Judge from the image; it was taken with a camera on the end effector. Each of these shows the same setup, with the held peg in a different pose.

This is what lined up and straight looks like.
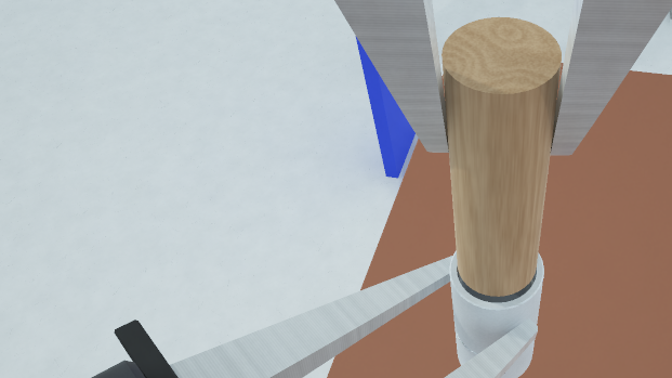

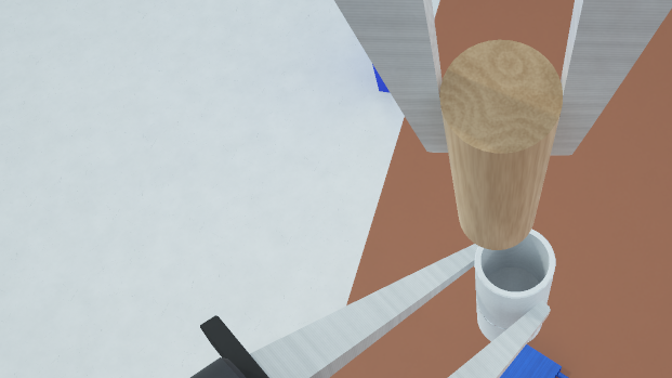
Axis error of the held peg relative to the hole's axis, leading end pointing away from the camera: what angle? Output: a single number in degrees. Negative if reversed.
13
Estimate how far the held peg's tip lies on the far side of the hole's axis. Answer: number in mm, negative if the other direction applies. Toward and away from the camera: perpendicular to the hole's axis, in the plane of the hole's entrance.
1.1

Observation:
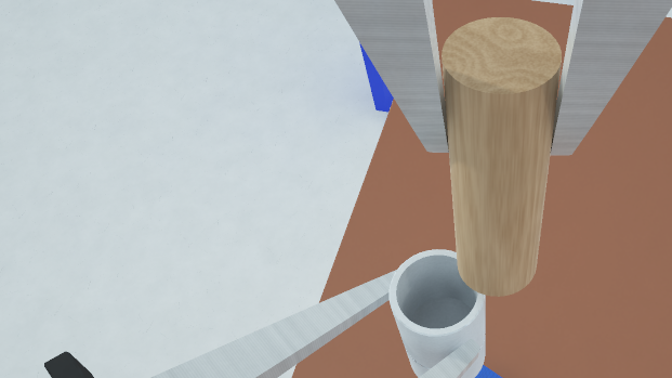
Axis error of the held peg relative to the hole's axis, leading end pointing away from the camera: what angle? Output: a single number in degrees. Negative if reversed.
-7
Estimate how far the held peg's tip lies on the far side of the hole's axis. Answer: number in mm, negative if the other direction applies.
6.1

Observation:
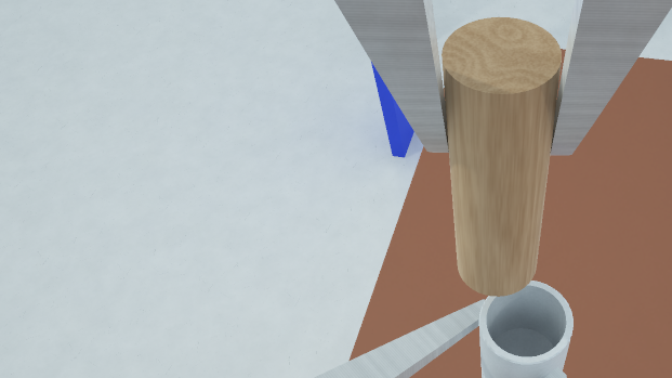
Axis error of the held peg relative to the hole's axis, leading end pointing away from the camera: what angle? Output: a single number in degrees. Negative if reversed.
-3
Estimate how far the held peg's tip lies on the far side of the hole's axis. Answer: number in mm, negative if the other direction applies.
12.2

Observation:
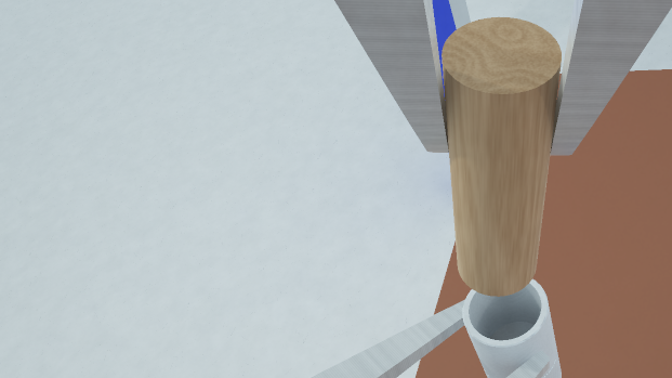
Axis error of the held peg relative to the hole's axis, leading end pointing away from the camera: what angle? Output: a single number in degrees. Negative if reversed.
3
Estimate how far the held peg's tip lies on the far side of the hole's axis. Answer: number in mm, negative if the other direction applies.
1.1

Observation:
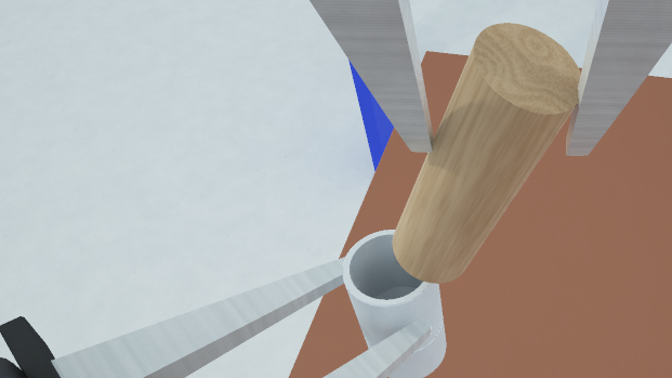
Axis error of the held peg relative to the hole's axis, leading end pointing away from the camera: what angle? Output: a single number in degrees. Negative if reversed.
9

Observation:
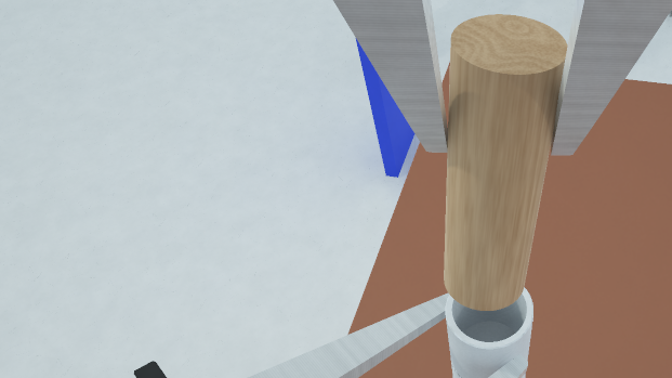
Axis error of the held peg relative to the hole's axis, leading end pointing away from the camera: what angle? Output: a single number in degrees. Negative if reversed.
-8
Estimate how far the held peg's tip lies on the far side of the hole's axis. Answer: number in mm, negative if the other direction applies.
-2.0

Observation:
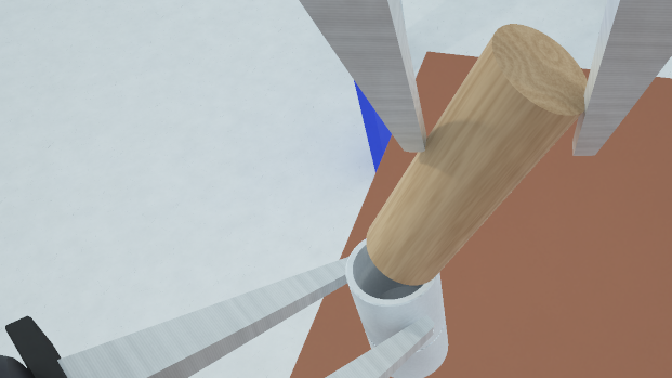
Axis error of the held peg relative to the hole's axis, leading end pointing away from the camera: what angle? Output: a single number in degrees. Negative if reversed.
9
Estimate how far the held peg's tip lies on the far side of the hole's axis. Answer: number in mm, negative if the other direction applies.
-3.4
